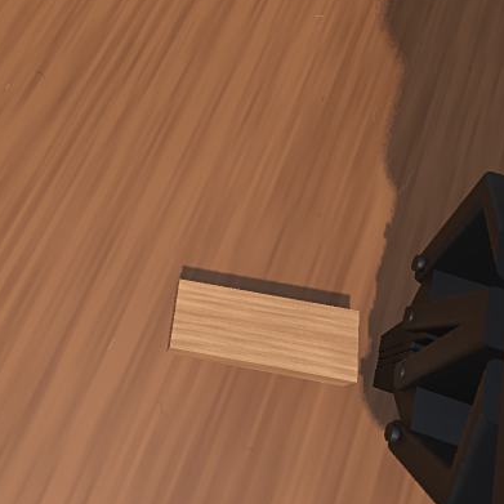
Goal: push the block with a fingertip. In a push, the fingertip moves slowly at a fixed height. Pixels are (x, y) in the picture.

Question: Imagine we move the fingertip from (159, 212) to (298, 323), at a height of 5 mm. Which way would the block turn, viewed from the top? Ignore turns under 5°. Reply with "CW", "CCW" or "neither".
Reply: CW
